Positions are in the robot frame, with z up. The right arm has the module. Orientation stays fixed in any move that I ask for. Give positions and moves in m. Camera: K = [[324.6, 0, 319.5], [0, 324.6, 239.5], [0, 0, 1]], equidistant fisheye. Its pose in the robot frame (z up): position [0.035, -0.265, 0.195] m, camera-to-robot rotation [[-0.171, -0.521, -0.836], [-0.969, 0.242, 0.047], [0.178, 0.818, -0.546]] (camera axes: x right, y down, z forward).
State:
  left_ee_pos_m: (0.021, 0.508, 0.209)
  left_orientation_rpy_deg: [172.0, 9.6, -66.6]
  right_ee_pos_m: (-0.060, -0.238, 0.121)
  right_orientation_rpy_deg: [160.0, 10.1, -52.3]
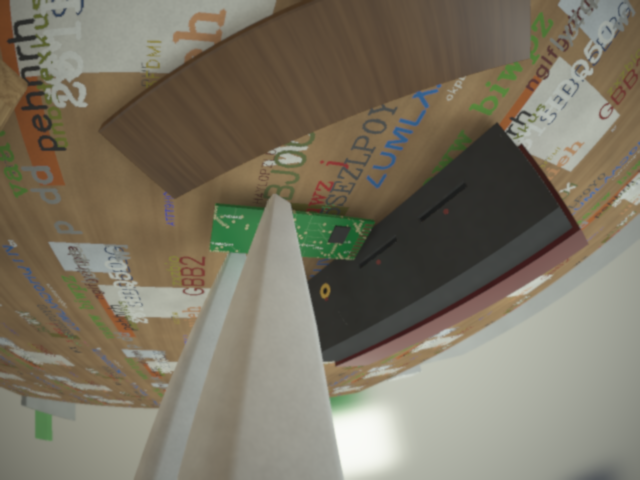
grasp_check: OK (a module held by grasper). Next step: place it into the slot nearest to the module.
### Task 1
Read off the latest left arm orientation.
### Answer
[172.0, 9.6, -66.6]
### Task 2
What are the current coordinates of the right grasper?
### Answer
(-0.060, -0.238, 0.121)
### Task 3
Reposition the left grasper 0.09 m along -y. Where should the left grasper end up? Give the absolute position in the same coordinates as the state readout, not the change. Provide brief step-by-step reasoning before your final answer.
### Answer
Now at (0.021, 0.508, 0.209)
Move by (0.000, -0.090, 0.000)
x: 0.021 + 0.000 = 0.021
y: 0.508 - 0.090 = 0.418
z: 0.209 + 0.000 = 0.209
Answer: (0.021, 0.418, 0.209)
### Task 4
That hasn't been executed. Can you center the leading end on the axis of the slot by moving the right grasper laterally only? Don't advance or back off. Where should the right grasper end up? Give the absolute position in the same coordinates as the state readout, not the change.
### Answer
(-0.059, -0.239, 0.127)
